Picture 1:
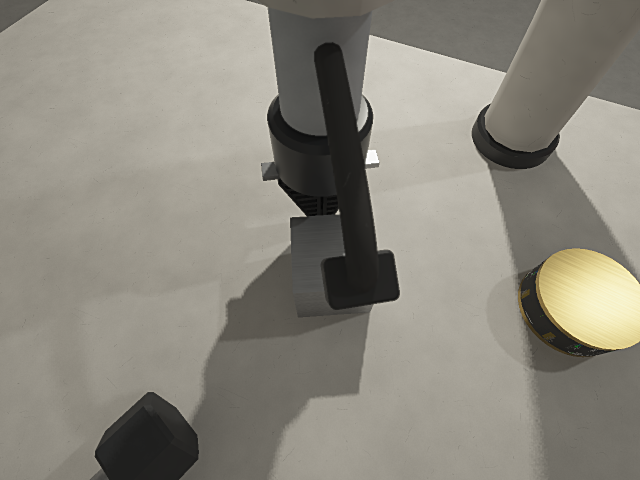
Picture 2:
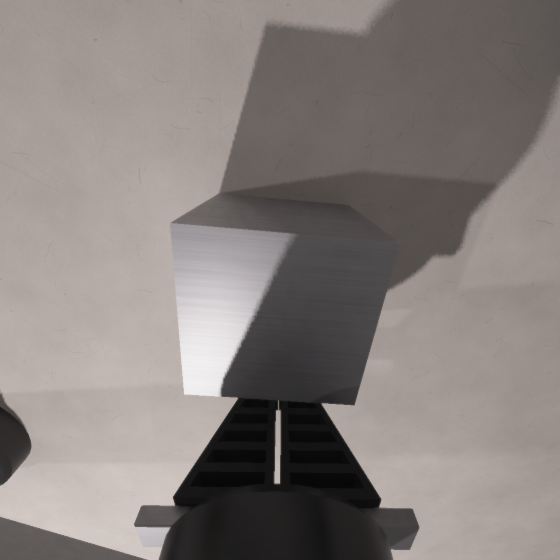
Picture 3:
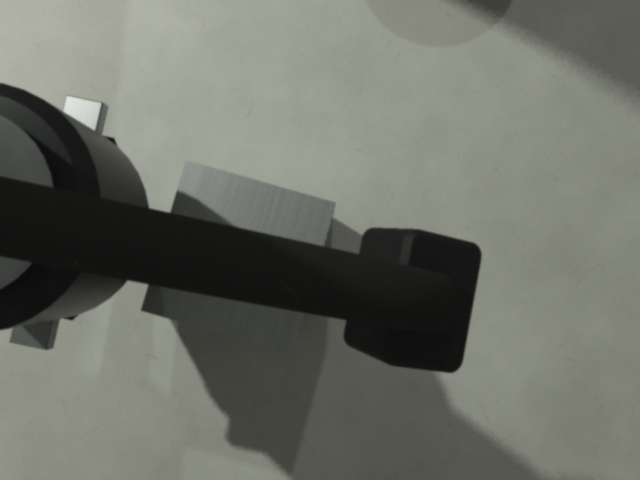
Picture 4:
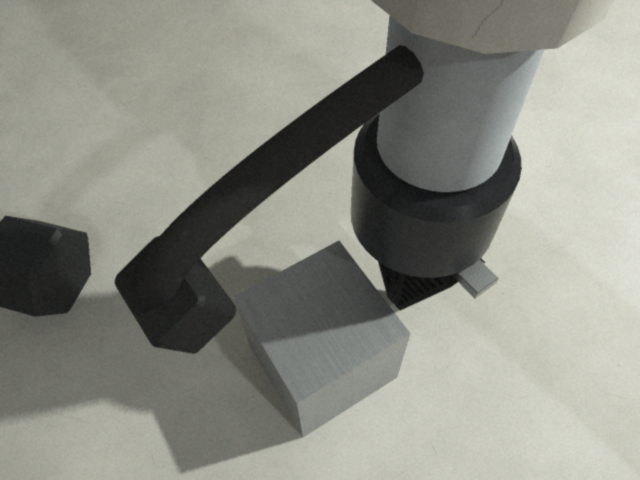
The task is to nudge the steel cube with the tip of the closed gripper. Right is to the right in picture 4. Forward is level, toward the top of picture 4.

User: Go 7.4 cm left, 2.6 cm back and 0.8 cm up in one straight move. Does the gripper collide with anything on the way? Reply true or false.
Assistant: true
